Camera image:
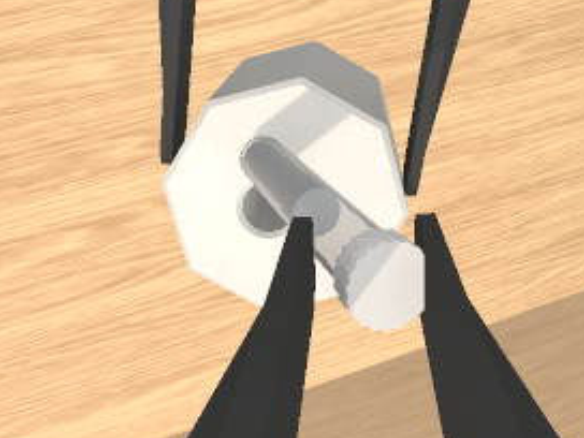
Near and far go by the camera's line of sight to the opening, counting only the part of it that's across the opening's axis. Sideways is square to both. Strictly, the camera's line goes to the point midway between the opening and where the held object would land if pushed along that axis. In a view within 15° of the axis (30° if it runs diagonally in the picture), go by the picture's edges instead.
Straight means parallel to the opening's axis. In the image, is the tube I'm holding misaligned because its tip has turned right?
No

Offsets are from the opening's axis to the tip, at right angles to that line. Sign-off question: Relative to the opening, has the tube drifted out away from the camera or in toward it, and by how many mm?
In toward the camera, 11 mm

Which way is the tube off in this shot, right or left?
It's off to the left.

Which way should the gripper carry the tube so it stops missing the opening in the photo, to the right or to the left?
It should carry it to the right.

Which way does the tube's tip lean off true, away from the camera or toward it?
Away

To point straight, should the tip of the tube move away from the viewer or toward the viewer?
toward

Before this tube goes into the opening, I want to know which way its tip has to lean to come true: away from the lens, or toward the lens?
Toward the lens
